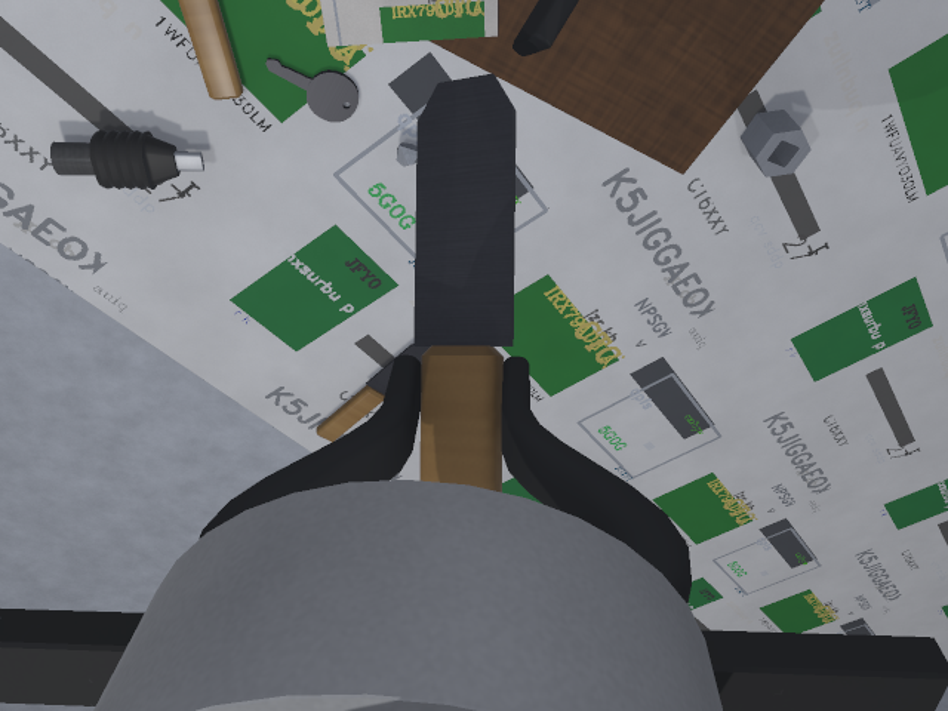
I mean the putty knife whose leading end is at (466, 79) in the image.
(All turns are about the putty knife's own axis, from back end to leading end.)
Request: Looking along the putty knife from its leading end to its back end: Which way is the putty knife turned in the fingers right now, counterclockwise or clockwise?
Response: clockwise

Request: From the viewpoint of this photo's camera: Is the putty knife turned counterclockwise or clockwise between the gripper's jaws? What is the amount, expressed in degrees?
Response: counterclockwise, 22°

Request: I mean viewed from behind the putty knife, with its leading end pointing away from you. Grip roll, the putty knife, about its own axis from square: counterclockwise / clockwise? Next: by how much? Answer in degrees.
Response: counterclockwise, 22°

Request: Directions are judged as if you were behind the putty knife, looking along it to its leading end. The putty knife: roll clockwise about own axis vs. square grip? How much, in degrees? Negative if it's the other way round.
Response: -22
